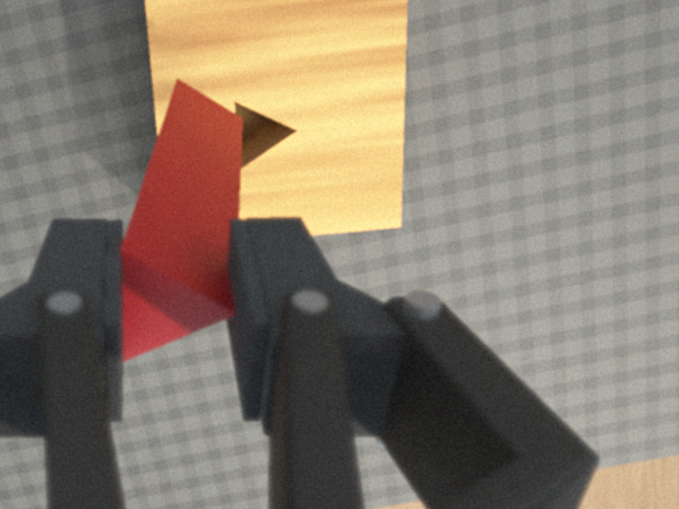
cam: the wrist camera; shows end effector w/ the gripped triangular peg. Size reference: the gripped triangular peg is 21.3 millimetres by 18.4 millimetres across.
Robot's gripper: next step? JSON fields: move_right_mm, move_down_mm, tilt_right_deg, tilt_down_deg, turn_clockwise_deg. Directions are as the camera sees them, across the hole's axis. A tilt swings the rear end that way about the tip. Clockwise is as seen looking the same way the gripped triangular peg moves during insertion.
{"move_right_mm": 19.9, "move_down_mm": 9.7, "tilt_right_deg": 7, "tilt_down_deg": -6, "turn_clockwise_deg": -6}

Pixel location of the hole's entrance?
(256, 134)

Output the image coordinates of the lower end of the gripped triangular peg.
(198, 116)

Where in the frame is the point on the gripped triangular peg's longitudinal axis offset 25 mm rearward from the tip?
(192, 145)

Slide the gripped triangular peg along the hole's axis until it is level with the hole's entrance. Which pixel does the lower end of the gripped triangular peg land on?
(193, 102)
